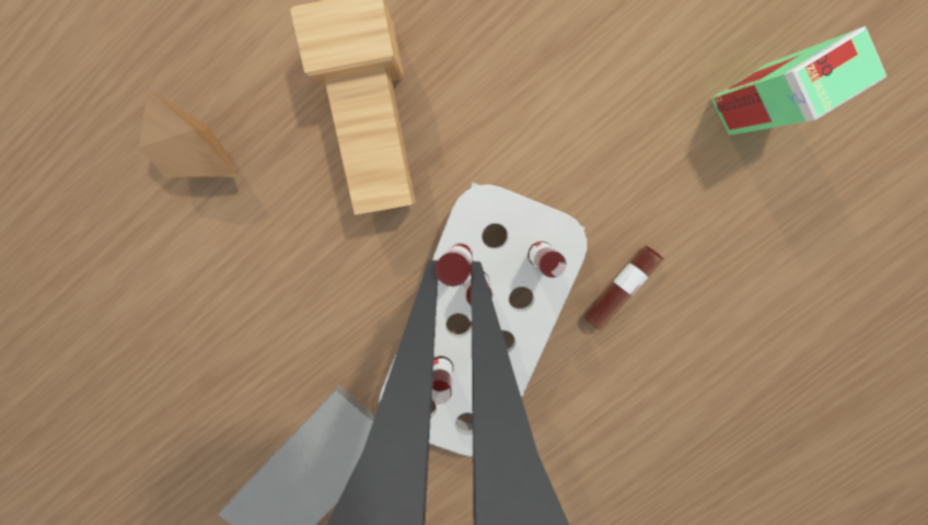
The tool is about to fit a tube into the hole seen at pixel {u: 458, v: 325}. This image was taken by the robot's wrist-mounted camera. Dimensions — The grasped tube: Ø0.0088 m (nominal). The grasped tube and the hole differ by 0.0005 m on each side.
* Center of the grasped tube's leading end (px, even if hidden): (460, 255)
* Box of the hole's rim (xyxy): [445, 312, 471, 337]
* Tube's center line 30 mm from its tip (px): (454, 266)
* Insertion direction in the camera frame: [0.00, -0.18, 0.98]
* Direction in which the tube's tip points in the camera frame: [0.05, -0.11, 0.99]
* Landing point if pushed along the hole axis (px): (459, 249)
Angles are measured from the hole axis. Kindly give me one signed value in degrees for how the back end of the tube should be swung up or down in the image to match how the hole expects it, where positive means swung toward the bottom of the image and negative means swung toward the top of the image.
+4.0°
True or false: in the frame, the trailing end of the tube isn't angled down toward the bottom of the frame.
True
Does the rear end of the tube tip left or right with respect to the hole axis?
Left
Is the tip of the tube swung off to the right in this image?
Yes.
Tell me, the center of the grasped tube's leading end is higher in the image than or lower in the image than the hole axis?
Higher
